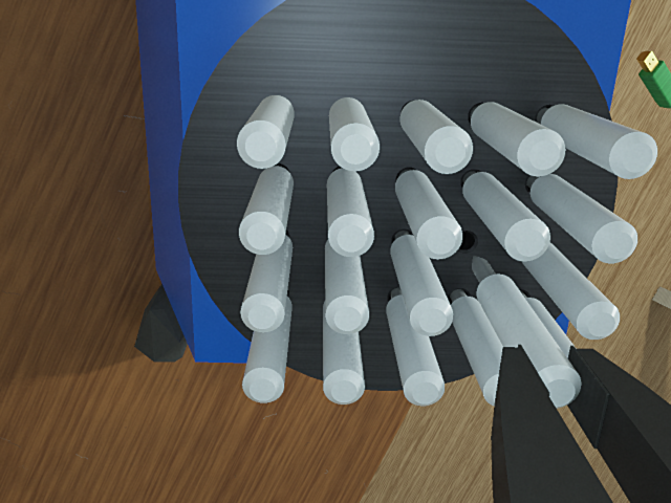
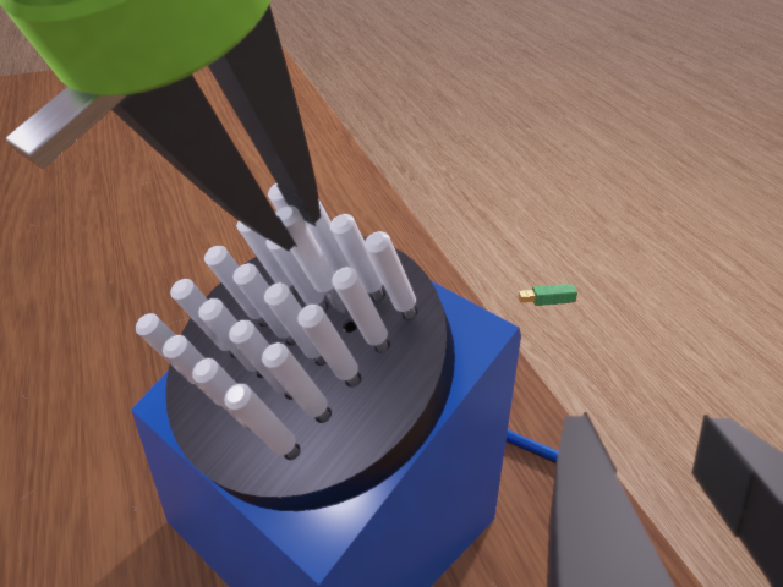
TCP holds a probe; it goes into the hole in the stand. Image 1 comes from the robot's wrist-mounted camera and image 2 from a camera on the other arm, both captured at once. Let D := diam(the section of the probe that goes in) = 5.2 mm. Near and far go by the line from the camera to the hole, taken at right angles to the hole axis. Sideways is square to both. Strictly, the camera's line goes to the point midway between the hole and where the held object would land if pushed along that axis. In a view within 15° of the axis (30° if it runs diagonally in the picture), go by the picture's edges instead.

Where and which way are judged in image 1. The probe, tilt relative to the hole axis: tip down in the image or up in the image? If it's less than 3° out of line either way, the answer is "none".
none
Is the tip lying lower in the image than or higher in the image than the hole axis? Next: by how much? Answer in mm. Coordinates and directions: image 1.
Lower, 0.6 mm
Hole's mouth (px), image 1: (465, 242)
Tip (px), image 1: (474, 256)
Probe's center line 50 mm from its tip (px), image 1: (524, 338)
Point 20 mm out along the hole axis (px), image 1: (481, 265)
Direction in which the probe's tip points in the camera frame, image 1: [-0.01, -0.36, 0.93]
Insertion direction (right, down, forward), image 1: [-0.01, -0.35, 0.94]
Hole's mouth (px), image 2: (350, 325)
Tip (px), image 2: (343, 313)
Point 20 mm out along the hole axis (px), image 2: (336, 302)
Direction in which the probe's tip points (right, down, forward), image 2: [0.26, 0.55, 0.79]
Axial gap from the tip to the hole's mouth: 11.1 mm
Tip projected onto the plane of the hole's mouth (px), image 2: (351, 325)
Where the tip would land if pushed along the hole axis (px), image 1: (466, 243)
